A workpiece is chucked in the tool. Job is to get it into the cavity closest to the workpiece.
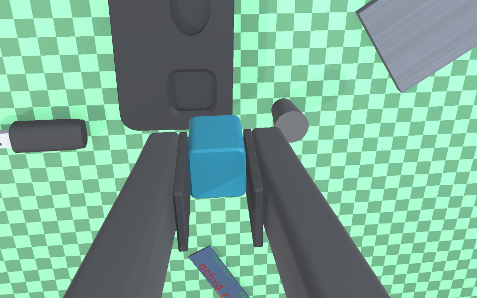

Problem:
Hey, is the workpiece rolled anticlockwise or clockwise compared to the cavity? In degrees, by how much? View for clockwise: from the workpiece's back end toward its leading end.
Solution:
Anticlockwise, 2°
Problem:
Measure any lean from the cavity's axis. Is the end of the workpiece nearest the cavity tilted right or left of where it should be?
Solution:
right
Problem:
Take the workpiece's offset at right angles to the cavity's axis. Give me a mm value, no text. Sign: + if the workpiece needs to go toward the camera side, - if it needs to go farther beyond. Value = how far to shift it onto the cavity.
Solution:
-10
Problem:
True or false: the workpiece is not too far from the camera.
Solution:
True
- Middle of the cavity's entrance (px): [192, 92]
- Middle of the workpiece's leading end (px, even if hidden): [215, 137]
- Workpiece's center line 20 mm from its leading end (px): [217, 169]
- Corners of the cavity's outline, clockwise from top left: [170, 73], [212, 72], [213, 111], [172, 112]
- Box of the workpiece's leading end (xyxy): [191, 115, 238, 158]
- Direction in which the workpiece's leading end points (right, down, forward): [-0.07, -0.47, 0.88]
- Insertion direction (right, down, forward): [-0.11, -0.45, 0.89]
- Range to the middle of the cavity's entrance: 21.8 cm
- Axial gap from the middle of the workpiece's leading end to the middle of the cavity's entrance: 70 mm
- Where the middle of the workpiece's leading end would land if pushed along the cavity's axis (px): [206, 70]
